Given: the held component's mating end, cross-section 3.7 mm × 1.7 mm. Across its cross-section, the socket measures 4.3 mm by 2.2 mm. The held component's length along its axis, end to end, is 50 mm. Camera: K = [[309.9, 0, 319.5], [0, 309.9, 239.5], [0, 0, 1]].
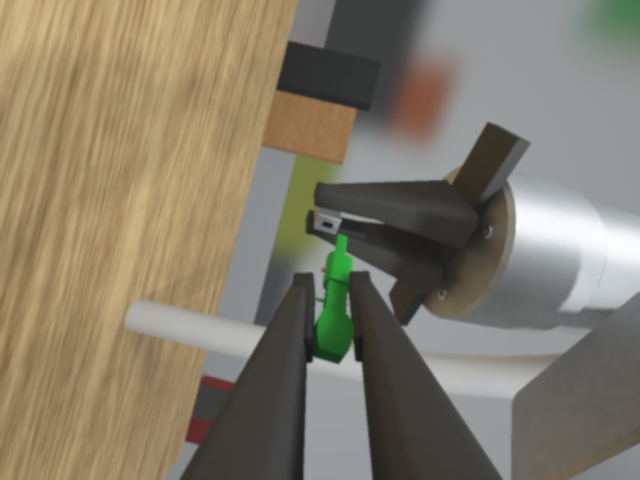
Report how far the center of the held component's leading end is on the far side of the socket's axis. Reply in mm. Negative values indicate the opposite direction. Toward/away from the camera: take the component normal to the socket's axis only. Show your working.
Leading end at [341, 236], socket at [327, 224]
Gap along the axis ≈ 5.7 mm
Pushed straight in, it lands at [341, 228]
Its miss has a component of 4.4 px farther from the camera
Scale that way ≈ 2.16 px/mm
Offset = 4.4 / 2.16 = 2.0 mm
Answer: 2.0

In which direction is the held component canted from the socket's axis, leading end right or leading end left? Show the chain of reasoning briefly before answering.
Leading end at [341, 236]
50 mm back along its center line: [329, 356]
If it were straight, that would be at [351, 350]
The difference has a component of 22.5 px left
At about 4.02 px/mm, that's 22.5 / 4.02 = 5.6 mm
Its back end leans asin(5.6 / 50) = 6° that way, so its leading end points right
Answer: right

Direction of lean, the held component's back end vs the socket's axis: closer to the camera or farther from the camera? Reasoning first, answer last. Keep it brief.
If it were straight, the held component would be seen about 34° from end-on
It's seen about 37° from end-on
Its back end leans 37 - 34 = 3° farther from the camera, so its leading end points closer to the camera
Answer: farther

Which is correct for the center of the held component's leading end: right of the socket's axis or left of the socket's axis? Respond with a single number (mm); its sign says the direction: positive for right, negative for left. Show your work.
Leading end at [341, 236], socket at [327, 224]
Gap along the axis ≈ 5.7 mm
Pushed straight in, it lands at [341, 228]
Its miss has a component of 13.4 px right
Scale that way ≈ 2.55 px/mm
Offset = 13.4 / 2.55 = 5.3 mm
Answer: 5.3

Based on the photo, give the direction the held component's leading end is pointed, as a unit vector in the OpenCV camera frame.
[0.12, -0.61, 0.78]

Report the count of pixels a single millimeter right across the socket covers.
2.6
